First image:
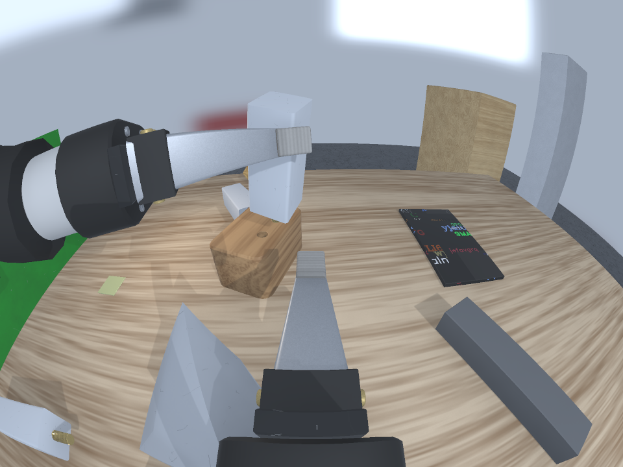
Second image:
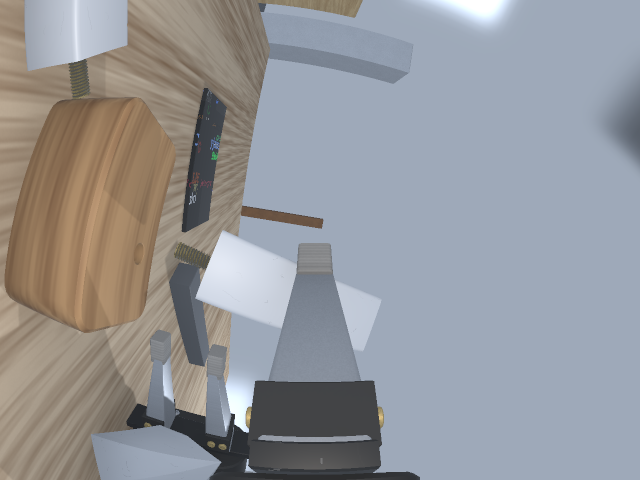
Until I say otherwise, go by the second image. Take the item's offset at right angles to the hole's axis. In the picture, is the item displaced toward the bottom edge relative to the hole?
No

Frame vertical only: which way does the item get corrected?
Toward the bottom

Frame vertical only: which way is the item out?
Toward the top

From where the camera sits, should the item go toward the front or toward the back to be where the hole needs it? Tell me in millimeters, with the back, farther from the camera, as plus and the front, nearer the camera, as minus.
-10.9 mm

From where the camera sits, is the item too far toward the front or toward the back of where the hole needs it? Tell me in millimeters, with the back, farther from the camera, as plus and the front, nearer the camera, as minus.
+10.9 mm

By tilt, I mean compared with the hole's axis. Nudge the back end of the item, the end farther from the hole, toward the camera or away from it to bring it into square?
Toward the camera

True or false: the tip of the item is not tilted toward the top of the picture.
False
